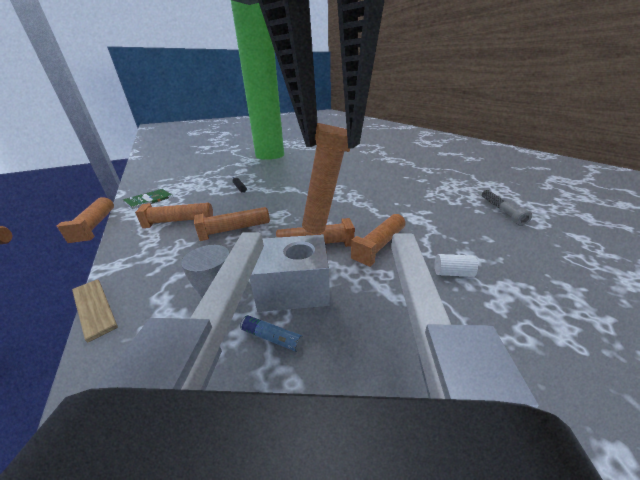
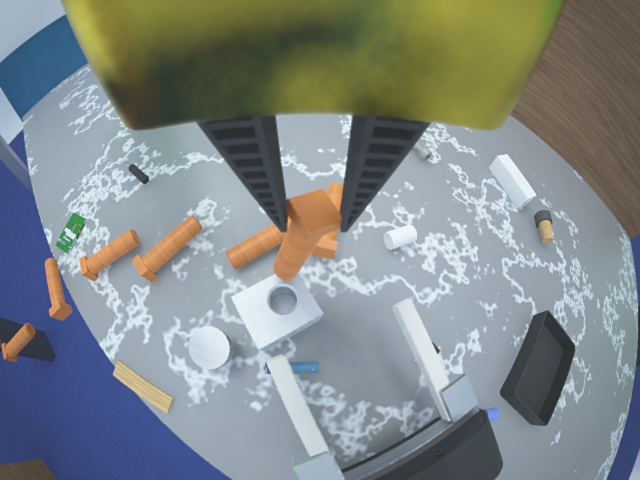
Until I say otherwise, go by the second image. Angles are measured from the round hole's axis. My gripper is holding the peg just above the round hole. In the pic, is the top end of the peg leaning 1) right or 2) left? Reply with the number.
1
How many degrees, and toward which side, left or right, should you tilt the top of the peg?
13 degrees, left
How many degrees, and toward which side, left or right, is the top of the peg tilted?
13 degrees, right
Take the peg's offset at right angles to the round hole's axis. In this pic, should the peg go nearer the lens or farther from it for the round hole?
Nearer
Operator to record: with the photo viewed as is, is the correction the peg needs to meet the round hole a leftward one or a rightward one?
Leftward
